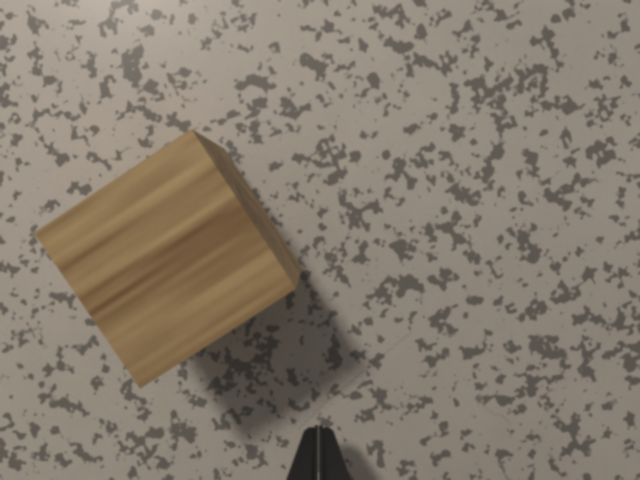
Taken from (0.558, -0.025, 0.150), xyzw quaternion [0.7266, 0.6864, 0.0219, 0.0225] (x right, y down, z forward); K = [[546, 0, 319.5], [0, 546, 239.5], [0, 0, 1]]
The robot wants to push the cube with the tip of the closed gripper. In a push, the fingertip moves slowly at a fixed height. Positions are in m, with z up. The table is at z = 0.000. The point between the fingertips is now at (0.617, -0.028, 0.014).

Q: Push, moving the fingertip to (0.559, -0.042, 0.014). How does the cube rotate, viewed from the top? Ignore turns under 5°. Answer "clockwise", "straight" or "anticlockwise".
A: anticlockwise
